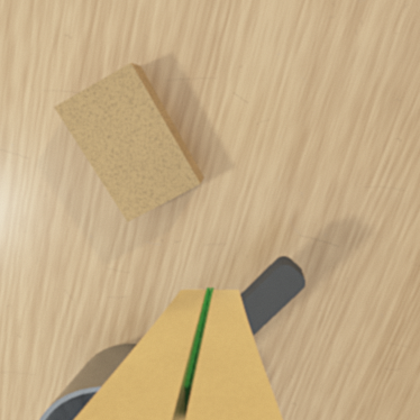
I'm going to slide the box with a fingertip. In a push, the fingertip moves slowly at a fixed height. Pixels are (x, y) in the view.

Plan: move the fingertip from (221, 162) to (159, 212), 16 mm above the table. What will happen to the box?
It slides, and turns clockwise by about 35° (seen from above).
